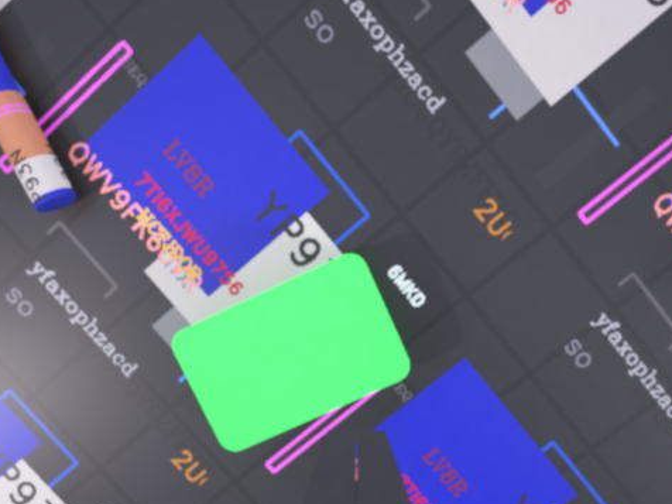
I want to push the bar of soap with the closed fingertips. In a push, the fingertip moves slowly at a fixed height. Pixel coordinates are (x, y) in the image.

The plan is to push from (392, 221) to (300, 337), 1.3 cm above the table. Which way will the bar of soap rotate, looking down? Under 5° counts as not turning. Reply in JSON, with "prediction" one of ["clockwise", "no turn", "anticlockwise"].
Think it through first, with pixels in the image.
In the image, it goes mostly down.
The center of mass is at (294, 349).
The push's line passes through the center of mass.
Pushing down, through the center of mass, slides it with almost no turn.
Answer: {"prediction": "no turn"}
